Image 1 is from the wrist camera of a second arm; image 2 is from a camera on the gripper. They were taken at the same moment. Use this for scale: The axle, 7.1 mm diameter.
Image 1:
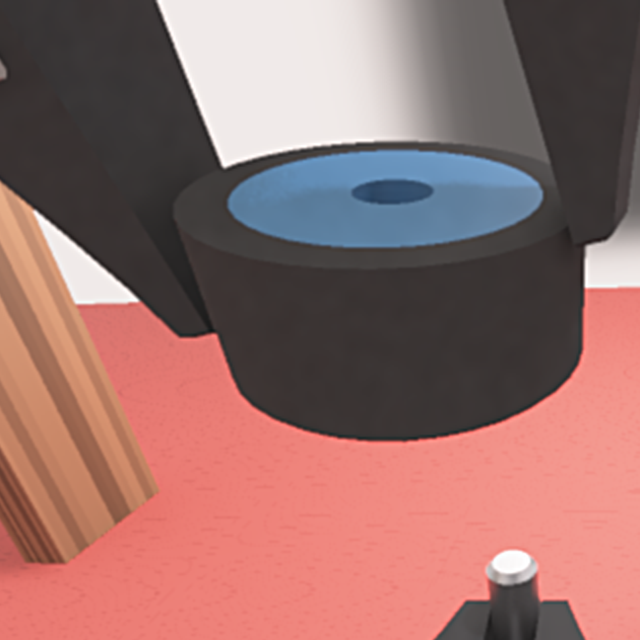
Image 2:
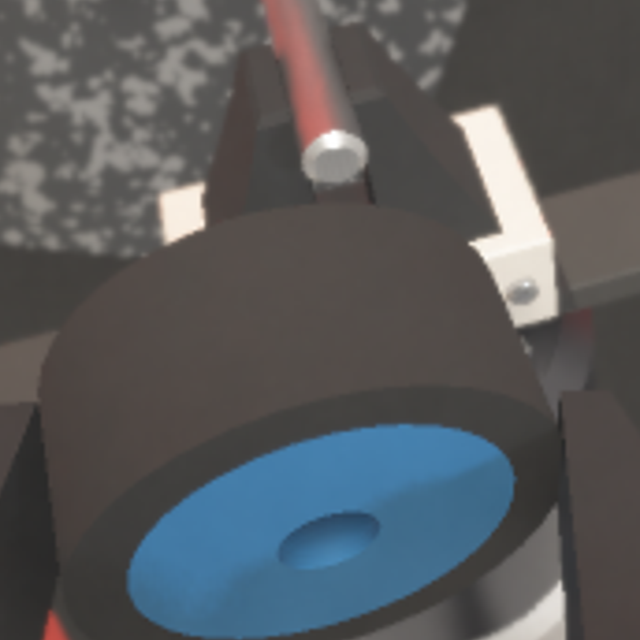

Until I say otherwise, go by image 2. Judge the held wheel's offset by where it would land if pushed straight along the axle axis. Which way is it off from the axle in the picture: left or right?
Left
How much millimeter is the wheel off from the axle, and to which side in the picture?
9.7 mm to the left
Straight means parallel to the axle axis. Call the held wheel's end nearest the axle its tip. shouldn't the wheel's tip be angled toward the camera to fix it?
no
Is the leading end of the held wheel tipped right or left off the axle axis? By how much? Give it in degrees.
3° left
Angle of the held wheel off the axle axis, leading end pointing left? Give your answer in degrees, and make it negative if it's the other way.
3
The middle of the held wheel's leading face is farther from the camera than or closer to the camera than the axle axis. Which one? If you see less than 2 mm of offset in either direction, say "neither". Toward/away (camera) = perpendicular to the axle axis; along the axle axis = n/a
closer
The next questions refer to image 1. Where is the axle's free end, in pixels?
(511, 561)
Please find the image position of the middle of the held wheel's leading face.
(417, 347)
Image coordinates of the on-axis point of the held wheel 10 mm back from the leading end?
(404, 267)
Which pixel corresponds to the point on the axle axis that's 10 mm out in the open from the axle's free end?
(504, 499)
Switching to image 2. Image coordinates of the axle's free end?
(336, 164)
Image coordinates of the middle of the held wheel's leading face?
(278, 356)
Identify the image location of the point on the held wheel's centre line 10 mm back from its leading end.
(304, 453)
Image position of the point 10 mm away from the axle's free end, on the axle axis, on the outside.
(353, 224)
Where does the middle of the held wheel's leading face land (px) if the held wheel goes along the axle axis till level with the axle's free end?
(240, 158)
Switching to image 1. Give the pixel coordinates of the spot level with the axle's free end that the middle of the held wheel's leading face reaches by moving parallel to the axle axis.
(447, 544)
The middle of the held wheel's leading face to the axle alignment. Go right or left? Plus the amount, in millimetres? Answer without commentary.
8.2 mm right
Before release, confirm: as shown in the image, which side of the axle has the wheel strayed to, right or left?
Left
